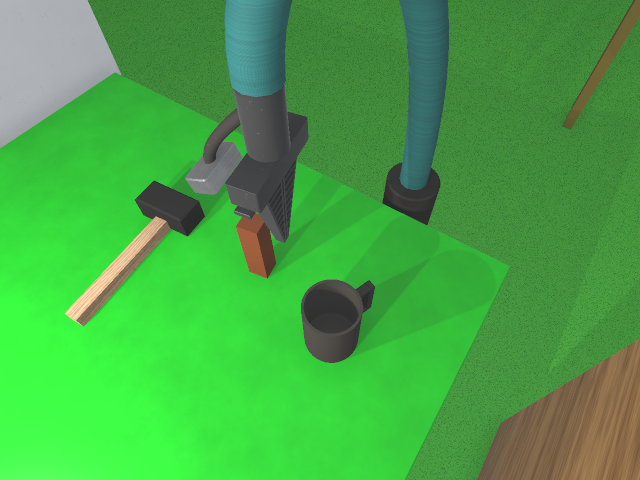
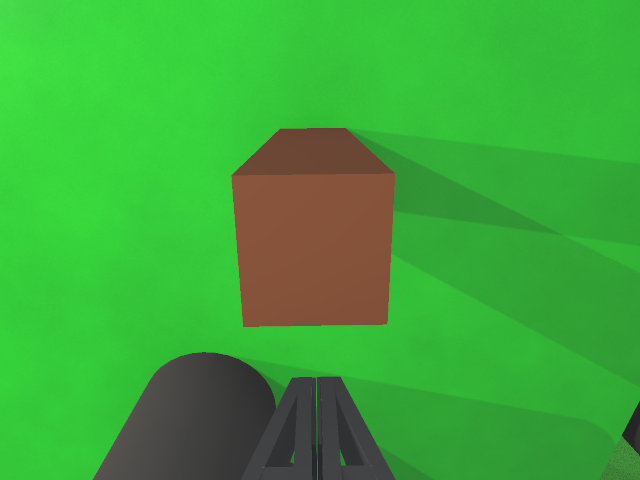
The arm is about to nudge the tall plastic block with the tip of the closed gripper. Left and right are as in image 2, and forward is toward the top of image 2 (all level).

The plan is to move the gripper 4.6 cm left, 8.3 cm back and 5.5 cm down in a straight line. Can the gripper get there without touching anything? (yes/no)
no
